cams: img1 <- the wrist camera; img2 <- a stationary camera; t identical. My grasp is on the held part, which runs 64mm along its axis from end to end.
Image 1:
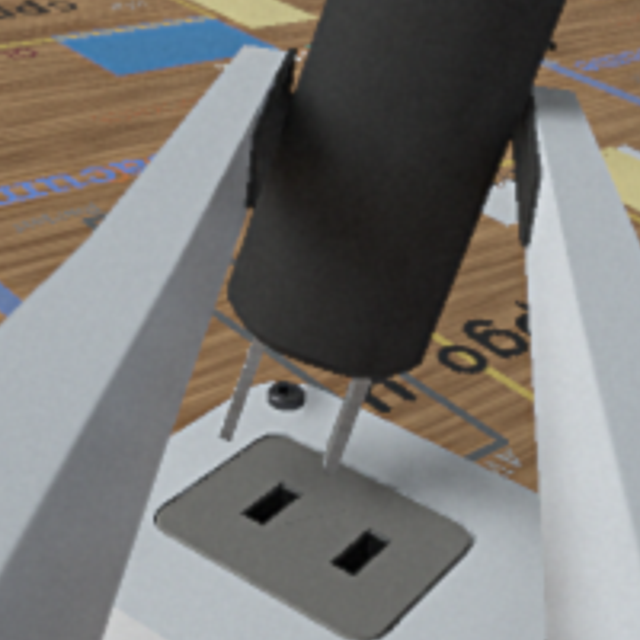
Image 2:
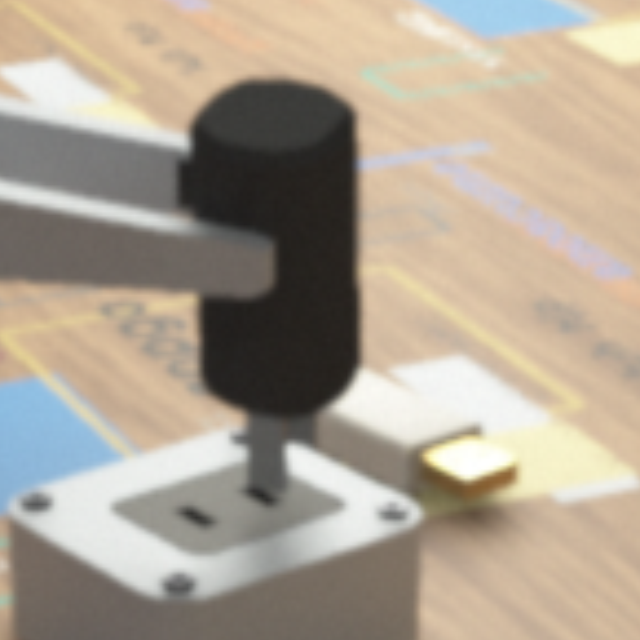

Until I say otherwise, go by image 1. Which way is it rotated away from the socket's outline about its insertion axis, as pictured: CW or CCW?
CCW
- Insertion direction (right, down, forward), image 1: [-0.12, 0.93, 0.34]
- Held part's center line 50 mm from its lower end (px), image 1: (421, 62)

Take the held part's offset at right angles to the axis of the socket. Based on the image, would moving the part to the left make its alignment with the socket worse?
Yes

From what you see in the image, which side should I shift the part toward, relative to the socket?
The right

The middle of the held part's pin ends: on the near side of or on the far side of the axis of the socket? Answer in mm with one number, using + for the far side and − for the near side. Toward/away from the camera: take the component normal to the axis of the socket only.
+7

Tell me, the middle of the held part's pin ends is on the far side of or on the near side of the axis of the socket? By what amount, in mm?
Far side, 7 mm
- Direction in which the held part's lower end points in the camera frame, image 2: [0.05, 0.82, 0.57]
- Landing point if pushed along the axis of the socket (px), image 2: (283, 498)
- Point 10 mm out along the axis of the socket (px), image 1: (326, 453)
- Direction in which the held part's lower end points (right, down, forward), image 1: [-0.33, 0.90, 0.28]

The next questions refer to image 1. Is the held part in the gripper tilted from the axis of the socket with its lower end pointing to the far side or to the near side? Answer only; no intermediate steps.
Near side

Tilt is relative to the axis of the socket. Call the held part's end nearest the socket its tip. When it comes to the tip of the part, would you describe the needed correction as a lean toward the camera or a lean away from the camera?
Away
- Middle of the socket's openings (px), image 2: (228, 506)
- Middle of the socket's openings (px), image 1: (316, 526)
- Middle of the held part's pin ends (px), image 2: (283, 467)
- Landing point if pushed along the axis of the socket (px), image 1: (274, 483)
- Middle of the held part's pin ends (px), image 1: (279, 444)

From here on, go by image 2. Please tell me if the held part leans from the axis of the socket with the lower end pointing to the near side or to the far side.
Far side

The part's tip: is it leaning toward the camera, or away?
away
